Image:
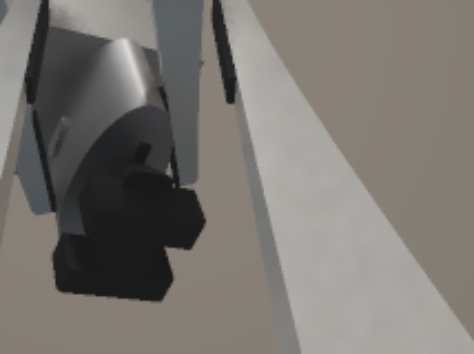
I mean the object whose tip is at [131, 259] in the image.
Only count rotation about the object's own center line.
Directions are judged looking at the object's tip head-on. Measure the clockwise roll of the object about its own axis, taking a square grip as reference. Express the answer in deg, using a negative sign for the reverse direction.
28
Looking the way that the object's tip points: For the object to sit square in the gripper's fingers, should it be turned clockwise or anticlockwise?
clockwise
